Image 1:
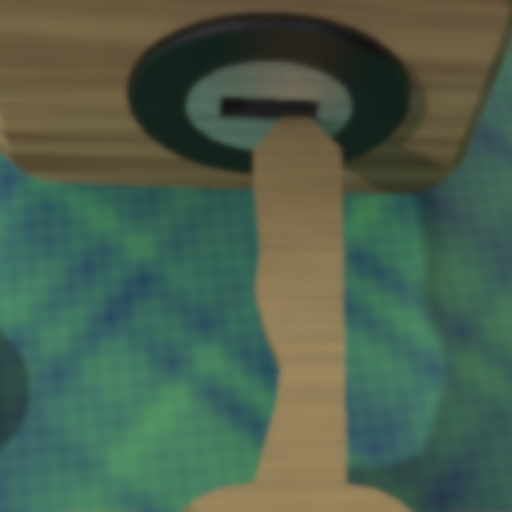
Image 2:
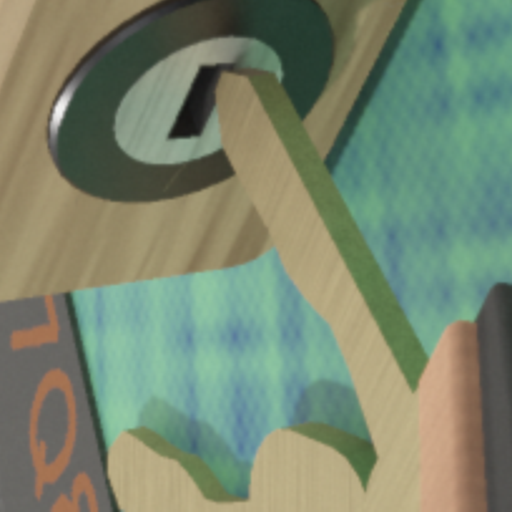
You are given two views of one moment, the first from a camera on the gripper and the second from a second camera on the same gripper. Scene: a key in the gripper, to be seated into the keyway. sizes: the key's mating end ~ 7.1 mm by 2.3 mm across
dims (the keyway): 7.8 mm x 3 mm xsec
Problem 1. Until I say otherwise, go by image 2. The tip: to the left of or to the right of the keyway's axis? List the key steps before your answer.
Tip at (232, 79), keyway at (200, 101)
Gap along the axis ≈ 0.2 mm
Pushed straight in, it lands at (231, 77)
Its miss has a component of 38.2 px right
Scale that way ≈ 13.79 px/mm
Offset = 38.2 / 13.79 = 2.8 mm
So: Right
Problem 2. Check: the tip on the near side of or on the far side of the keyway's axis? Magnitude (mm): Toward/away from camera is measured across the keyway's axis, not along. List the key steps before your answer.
Image 2: tip at (232, 79), keyway at (200, 101)
Image 1: tip at (296, 123), keyway at (269, 108)
Let g be the gap along the axis, d the offset away from image 2's camera, and s the offset to the right in image 2
s ≈ 2.8 mm
In image 2 it looks -0.4 mm out along the axis: 0.8 g + 0.6 d - 0.01 s = -0.4
In image 1 it looks 2.2 mm across the axis (right is positive): -0.84 d + 0.54 s = 2.2
Solving: g = 0.1 mm, d = -0.8 mm
So: Near side, 0.8 mm
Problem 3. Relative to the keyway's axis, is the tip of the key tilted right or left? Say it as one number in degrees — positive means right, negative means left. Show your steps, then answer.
Tip at (232, 79)
20 mm back along its center line: (345, 301)
If it were straight, that would be at (333, 303)
The difference has a component of 12.8 px right
At about 15.64 px/mm, that's 12.8 / 15.64 = 0.8 mm
Its back end leans asin(0.8 / 20) = 2° that way, so its tip points left
So: -2
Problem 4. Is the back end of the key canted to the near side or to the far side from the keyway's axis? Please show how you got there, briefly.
Tip at (232, 79)
20 mm back along its center line: (345, 301)
If it were straight, that would be at (333, 303)
The difference has a component of 4.8 px to the far side
At about 7.65 px/mm, that's 4.8 / 7.65 = 0.6 mm
Its back end leans asin(0.6 / 20) = 2° that way, so its tip points to the near side
So: Far side
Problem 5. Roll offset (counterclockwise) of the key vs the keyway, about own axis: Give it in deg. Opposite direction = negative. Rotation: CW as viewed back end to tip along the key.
5
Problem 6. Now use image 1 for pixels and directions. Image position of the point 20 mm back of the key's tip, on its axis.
(296, 360)
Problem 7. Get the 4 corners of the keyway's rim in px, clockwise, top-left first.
(220, 96), (319, 100), (316, 120), (219, 116)
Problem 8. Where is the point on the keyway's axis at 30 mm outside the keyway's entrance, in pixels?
(267, 479)
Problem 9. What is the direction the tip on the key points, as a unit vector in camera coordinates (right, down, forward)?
[0.00, -0.92, 0.39]
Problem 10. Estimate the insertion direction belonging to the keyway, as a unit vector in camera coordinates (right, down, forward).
[-0.01, -0.90, 0.44]
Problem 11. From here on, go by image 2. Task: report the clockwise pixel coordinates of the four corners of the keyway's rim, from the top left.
(199, 64), (235, 62), (200, 136), (165, 139)
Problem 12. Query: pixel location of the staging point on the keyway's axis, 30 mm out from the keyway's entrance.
(355, 467)
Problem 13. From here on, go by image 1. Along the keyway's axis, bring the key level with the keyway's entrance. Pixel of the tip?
(296, 121)
